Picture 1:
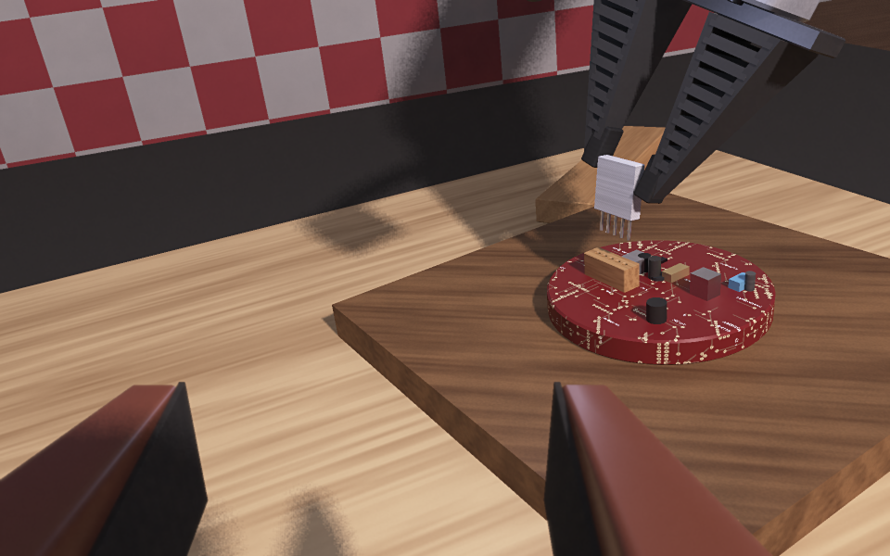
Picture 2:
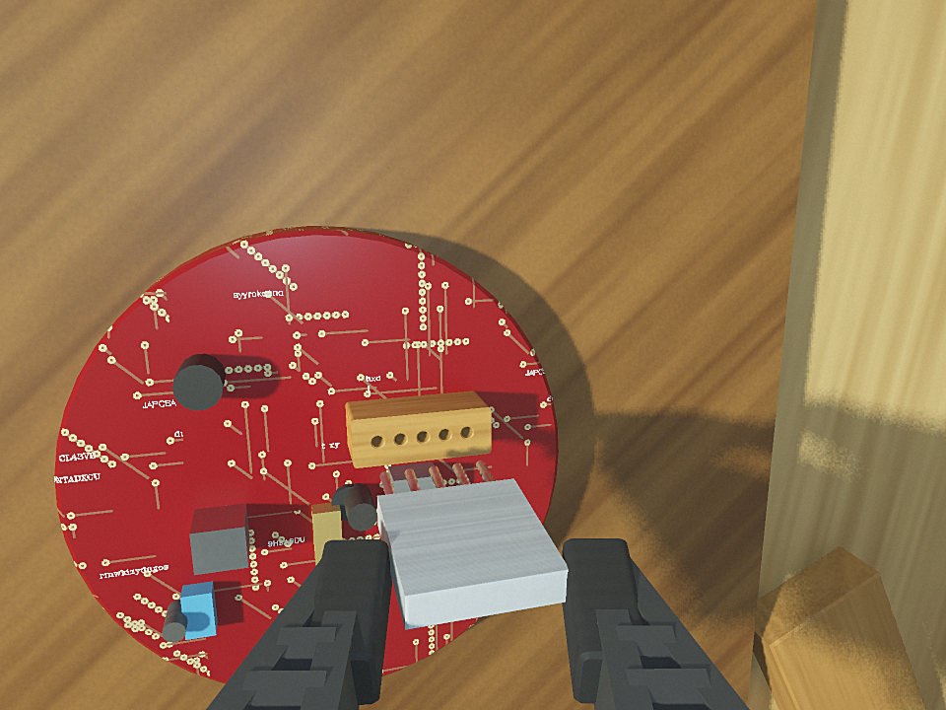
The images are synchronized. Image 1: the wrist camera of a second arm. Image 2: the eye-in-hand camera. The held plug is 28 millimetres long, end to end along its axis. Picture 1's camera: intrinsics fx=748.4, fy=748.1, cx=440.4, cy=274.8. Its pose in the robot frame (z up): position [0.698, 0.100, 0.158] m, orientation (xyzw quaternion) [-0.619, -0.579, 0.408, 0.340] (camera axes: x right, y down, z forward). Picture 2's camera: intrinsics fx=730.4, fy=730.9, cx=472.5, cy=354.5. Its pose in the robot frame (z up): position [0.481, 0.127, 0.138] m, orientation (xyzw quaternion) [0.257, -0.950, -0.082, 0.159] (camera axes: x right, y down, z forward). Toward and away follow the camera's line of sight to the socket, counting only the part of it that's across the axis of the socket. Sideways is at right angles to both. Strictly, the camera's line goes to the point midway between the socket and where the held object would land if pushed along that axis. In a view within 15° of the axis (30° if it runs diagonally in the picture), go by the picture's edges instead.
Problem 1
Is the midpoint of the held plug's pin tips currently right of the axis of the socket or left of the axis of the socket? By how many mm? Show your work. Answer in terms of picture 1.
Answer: Tip at (614, 234), socket at (610, 258)
Gap along the axis ≈ 9.3 mm
Pushed straight in, it lands at (614, 257)
Its miss has a component of 3.8 px right
Scale that way ≈ 2.73 px/mm
Offset = 3.8 / 2.73 = 1.4 mm
Final answer: 1.4 mm right

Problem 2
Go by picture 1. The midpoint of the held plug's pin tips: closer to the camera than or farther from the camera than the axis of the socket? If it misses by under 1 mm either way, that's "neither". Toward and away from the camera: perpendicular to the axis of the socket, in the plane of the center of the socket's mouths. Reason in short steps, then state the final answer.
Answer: Picture 1: tip at (614, 234), socket at (610, 258)
Picture 2: tip at (433, 469), socket at (423, 437)
Let g be the gap along the axis, d the offset away from picture 1's camera, and s the offset to the right in picture 1
s ≈ 1.4 mm
In picture 1 it looks 8.7 mm out along the axis: 0.9 g + 0.43 d = 8.7
In picture 2 it looks 4.7 mm out along the axis: 0.4 g + 0.86 d + 0.31 s = 4.7
Solving: g = 9.4 mm, d = 0.6 mm
Final answer: neither

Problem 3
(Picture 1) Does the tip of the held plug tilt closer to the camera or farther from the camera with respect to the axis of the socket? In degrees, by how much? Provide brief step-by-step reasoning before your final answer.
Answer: Tip at (614, 234)
20 mm back along its center line: (619, 182)
If it were straight, that would be at (613, 183)
The difference has a component of 1.8 px farther from the camera
At about 0.95 px/mm, that's 1.8 / 0.95 = 1.9 mm
Its rear end leans asin(1.9 / 20) = 5° that way, so its tip points closer to the camera
Final answer: 5 deg closer

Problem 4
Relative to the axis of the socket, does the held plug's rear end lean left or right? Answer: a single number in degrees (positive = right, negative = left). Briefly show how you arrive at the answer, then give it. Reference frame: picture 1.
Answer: Tip at (614, 234)
20 mm back along its center line: (619, 182)
If it were straight, that would be at (613, 183)
The difference has a component of 5.2 px right
At about 2.86 px/mm, that's 5.2 / 2.86 = 1.8 mm
Its rear end leans asin(1.8 / 20) = 5° that way, so its tip points left
Final answer: 5
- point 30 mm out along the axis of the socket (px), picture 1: (609, 182)
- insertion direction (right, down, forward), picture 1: [0.11, 0.89, 0.44]
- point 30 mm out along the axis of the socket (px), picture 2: (474, 526)
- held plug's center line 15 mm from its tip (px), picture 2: (459, 530)
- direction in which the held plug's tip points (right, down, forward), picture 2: [-0.27, -0.36, 0.89]
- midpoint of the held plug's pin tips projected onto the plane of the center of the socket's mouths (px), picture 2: (420, 446)
